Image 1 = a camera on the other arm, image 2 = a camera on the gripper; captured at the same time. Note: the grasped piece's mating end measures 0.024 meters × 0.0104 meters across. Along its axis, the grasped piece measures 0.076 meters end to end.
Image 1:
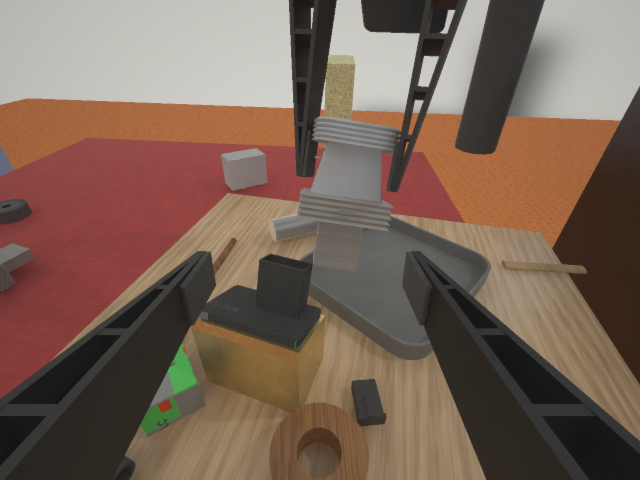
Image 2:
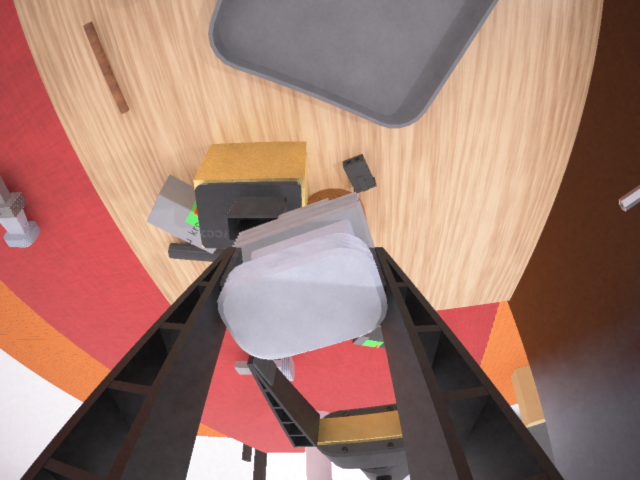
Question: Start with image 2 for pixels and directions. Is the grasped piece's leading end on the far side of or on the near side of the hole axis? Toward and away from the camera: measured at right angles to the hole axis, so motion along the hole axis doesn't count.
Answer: Near side

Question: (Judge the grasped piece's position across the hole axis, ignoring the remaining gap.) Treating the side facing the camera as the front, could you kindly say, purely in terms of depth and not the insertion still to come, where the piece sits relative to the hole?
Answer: In front of it

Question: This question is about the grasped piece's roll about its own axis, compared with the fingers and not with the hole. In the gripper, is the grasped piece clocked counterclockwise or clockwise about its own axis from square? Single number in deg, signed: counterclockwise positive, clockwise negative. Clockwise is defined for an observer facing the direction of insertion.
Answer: 20.1

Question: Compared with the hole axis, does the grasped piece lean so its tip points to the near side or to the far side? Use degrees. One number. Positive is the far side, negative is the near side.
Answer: 1.7

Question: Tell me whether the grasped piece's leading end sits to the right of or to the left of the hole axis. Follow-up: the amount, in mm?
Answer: Right, 23 mm

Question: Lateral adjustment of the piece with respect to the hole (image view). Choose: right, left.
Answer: Left

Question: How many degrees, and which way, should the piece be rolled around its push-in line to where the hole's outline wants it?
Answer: 20.1° clockwise.

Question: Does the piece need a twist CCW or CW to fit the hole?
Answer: It needs a 20.1° twist CW.

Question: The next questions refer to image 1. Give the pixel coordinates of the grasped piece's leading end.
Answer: x=333, y=265

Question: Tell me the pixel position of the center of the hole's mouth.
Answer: x=286, y=261

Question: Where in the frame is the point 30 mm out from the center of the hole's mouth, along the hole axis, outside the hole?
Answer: x=292, y=209

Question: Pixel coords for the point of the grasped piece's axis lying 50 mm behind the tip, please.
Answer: x=348, y=177

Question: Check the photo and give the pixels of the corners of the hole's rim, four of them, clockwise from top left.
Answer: x=261, y=259, x=271, y=254, x=310, y=263, x=303, y=269

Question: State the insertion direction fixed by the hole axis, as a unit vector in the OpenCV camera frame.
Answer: [-0.14, 0.96, 0.26]

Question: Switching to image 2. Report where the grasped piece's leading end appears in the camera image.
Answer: x=307, y=215

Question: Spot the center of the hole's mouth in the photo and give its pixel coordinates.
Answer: x=253, y=229

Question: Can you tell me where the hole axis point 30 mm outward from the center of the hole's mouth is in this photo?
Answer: x=241, y=258

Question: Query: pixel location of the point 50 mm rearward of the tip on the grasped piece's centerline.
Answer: x=304, y=266

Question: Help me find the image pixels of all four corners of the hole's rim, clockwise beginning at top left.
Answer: x=227, y=218, x=278, y=217, x=280, y=239, x=229, y=239

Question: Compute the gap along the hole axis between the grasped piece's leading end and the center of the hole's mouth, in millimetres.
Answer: 1 mm

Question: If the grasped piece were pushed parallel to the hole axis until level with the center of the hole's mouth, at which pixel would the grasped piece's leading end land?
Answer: x=307, y=214

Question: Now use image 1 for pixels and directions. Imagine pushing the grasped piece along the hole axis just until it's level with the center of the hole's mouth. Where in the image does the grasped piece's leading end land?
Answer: x=333, y=268
